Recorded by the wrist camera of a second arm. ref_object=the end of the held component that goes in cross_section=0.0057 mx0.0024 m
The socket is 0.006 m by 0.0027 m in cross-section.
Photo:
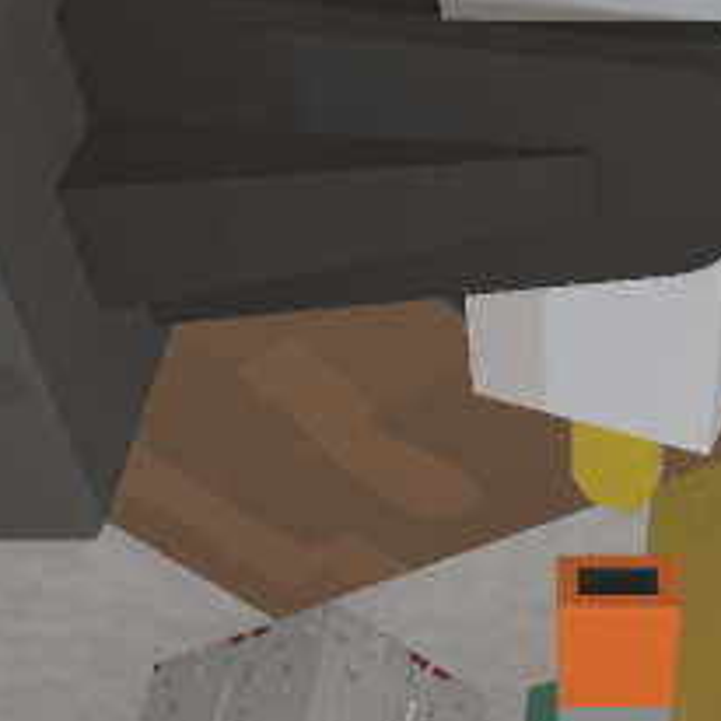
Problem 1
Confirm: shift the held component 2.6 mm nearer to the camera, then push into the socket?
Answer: No. That move goes the wrong way. Turn the held component 22° anticlockwise, as seen from its back end. Move the held component 2.6 mm further from the camera. Then guide it straight in.
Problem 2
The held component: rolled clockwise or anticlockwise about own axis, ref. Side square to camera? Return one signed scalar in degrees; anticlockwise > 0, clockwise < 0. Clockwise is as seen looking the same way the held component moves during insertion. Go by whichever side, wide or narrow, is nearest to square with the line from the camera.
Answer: -19
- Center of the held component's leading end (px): (616, 502)
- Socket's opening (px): (617, 580)
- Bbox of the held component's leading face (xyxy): [591, 489, 641, 514]
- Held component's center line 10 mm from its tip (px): (619, 390)
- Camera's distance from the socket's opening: 9.7 cm
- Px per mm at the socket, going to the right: 12.7
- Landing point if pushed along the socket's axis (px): (613, 605)
